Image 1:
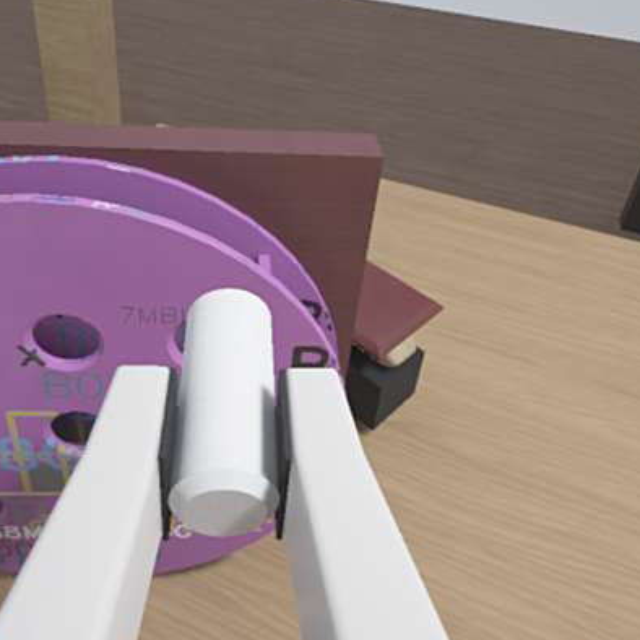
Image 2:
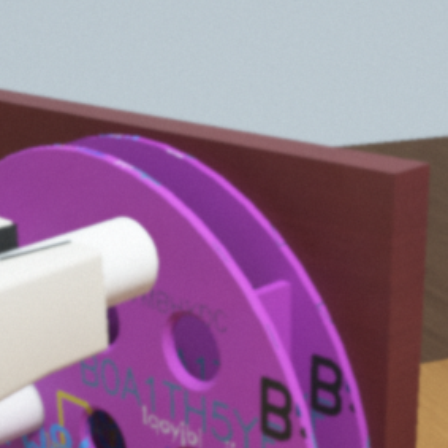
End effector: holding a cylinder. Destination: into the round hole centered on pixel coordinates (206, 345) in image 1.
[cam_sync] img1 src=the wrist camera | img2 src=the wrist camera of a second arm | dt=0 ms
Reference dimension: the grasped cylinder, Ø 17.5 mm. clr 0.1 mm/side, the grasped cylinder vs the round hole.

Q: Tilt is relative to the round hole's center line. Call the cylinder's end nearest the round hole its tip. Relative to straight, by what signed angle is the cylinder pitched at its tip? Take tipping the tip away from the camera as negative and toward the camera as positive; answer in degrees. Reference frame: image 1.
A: +2.1°
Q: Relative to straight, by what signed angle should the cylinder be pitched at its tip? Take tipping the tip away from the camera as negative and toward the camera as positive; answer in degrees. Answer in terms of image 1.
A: -2.1°
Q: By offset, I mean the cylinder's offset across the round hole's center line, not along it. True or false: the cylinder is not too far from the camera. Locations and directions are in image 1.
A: True
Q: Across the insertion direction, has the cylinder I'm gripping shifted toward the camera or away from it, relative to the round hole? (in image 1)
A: It has shifted toward the camera.
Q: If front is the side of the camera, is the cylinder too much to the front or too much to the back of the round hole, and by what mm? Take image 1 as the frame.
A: Too much to the front, 31 mm.
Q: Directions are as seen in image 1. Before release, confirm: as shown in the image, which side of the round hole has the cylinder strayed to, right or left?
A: Right
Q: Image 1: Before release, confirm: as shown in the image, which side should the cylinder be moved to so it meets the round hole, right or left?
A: Left
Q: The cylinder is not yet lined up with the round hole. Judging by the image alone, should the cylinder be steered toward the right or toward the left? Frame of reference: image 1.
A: Toward the left
